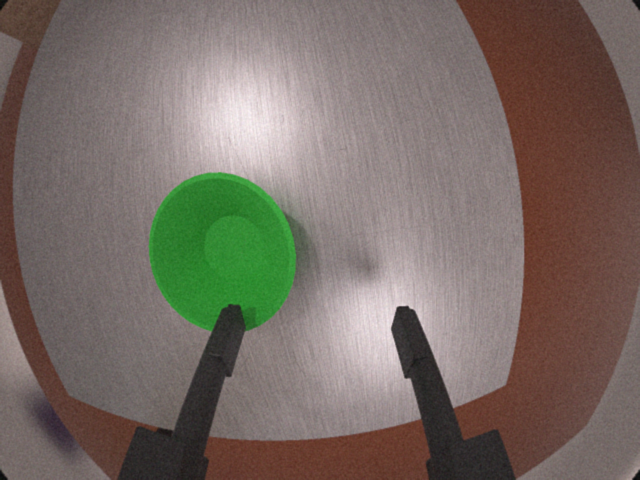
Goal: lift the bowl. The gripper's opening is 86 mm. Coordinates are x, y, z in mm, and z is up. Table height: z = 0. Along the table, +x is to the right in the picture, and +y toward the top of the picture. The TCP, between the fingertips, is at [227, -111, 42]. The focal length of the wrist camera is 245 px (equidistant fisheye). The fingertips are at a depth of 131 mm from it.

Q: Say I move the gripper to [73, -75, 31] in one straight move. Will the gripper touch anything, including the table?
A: Yes.

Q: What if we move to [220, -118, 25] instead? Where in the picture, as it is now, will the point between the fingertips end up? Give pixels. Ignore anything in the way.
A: [306, 317]

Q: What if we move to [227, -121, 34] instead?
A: [318, 329]

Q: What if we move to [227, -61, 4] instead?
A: [318, 226]

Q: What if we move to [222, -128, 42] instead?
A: [309, 345]

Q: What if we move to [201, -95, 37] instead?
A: [272, 289]

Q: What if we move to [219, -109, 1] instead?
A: [307, 292]

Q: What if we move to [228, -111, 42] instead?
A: [319, 319]
